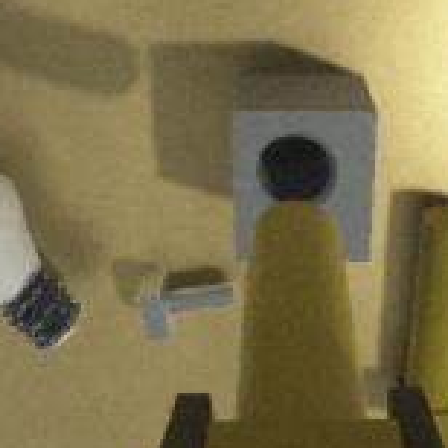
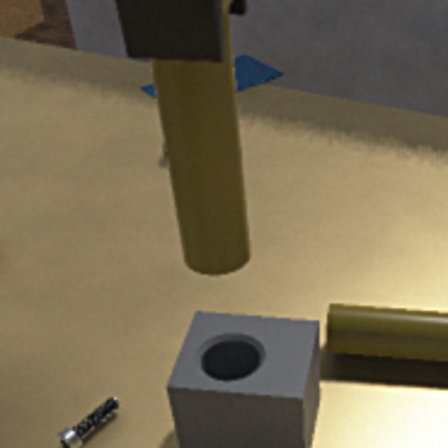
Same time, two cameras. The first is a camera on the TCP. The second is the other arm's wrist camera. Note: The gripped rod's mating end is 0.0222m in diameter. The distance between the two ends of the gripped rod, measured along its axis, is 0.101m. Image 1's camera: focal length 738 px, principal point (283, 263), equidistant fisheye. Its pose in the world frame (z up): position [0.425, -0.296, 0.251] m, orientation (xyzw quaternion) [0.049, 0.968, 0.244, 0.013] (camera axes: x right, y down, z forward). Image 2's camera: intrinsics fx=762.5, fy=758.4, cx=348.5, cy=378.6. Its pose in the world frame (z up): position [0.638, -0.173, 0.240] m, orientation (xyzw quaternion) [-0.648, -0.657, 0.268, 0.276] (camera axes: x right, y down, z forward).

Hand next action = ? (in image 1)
It's lined up and straight, so push it straight in.
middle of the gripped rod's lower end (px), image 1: (295, 242)
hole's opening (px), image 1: (293, 172)
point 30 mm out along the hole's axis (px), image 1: (294, 214)
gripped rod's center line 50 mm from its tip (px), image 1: (298, 364)
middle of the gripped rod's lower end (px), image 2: (217, 255)
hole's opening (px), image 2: (230, 356)
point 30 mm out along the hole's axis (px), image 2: (221, 293)
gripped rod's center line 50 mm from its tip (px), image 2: (198, 110)
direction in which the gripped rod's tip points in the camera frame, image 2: [-0.02, 0.71, 0.70]
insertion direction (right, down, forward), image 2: [-0.01, 0.71, 0.70]
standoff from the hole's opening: 46 mm
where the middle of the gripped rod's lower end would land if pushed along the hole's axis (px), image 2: (230, 356)
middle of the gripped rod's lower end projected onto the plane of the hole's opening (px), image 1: (293, 173)
